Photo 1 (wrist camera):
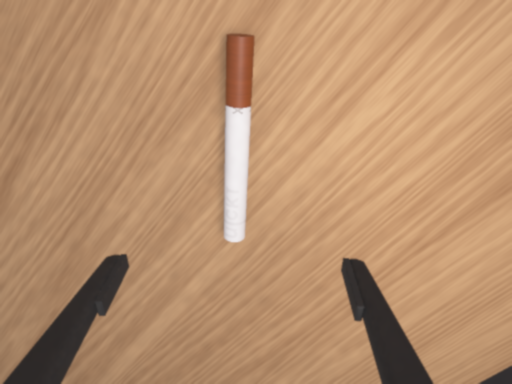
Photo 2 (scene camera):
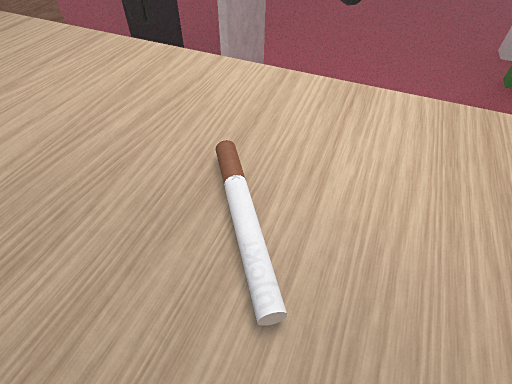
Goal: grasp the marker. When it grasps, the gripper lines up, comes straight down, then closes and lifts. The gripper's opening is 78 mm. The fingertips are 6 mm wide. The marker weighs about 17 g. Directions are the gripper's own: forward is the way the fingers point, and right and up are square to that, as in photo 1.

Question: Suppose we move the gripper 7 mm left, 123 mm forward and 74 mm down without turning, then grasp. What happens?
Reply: It's held firmly, and lifts cleanly.

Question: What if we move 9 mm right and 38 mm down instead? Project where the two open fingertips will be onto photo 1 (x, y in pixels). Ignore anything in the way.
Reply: (164, 331) and (352, 335)

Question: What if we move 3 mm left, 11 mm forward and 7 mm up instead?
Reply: (128, 227) and (331, 230)

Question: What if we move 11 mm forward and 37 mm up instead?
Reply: (120, 154) and (348, 157)

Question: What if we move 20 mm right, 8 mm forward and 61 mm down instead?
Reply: (199, 353) and (367, 357)
